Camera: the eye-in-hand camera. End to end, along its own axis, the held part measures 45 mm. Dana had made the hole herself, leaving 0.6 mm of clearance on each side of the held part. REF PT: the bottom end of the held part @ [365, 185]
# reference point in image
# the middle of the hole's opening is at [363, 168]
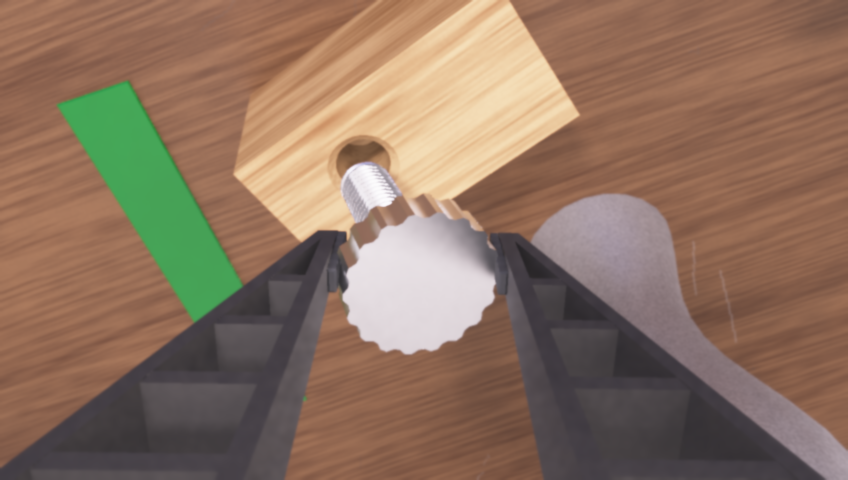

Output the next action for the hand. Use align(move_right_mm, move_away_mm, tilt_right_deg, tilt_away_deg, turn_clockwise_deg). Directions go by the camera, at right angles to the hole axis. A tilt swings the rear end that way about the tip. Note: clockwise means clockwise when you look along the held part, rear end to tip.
align(0.0, -0.1, -11, 4, 0)

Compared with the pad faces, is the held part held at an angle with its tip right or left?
left

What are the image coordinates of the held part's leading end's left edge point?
[340, 189]

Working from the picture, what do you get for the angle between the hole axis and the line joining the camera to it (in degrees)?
28°

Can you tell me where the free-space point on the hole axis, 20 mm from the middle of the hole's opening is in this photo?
[368, 211]

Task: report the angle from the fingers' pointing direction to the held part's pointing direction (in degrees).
18°

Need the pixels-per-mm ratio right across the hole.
4.2

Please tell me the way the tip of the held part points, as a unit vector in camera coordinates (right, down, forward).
[-0.29, -0.46, 0.84]

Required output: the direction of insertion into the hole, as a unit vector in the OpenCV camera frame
[-0.12, -0.55, 0.83]

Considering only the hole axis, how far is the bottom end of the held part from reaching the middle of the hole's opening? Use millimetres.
8.2 mm

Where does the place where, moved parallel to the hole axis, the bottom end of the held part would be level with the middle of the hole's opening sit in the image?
[363, 168]

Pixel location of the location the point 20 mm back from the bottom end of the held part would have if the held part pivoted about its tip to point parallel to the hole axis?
[370, 232]
